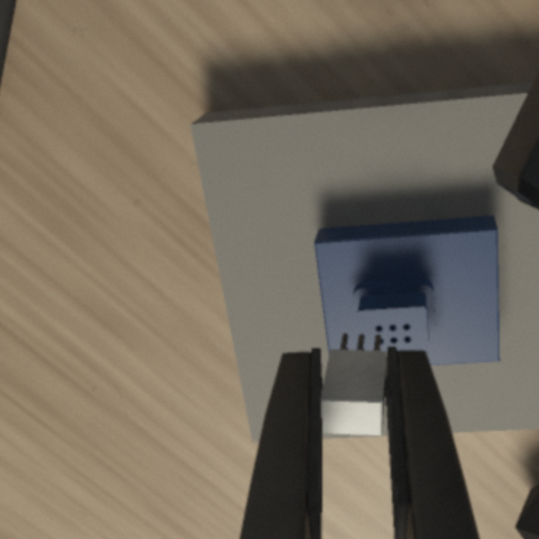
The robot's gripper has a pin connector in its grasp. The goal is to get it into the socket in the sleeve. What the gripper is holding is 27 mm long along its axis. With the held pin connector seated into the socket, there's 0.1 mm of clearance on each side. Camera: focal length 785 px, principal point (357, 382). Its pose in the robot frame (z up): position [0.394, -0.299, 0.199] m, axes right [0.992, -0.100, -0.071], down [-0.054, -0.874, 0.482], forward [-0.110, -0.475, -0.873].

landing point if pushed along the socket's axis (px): (369, 290)
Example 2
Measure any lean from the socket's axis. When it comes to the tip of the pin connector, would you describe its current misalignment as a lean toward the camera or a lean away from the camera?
Toward
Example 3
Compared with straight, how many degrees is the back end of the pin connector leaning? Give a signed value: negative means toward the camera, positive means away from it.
+5°
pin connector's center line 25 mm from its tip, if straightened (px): (352, 402)
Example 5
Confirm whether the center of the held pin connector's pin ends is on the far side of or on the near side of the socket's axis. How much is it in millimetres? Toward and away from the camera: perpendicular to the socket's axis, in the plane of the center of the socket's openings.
near side, 11.2 mm
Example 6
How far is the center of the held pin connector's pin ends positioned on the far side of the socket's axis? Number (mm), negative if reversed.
-11.2
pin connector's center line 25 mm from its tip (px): (352, 412)
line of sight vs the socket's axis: 25°
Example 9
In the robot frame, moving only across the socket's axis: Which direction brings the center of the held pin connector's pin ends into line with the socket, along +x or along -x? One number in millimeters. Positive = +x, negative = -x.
4.9
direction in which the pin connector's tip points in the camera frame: [0.08, -0.56, 0.82]
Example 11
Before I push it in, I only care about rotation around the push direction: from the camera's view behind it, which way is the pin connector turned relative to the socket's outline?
Clockwise
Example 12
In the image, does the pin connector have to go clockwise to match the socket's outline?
No.
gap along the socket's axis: 29.7 mm
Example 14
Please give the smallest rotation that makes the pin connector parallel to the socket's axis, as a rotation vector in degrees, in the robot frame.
[-5, 1, 0]
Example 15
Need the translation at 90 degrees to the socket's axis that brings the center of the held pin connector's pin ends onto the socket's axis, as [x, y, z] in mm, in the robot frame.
[4.9, -12.3, 0.0]
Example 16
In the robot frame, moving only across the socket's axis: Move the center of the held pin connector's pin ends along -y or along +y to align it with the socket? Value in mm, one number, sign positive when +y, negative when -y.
-12.3
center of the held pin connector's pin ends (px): (361, 343)
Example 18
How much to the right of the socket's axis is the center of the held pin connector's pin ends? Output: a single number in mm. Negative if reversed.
-7.1
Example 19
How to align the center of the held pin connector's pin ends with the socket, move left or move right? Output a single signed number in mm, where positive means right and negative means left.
7.1
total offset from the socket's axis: 13.2 mm
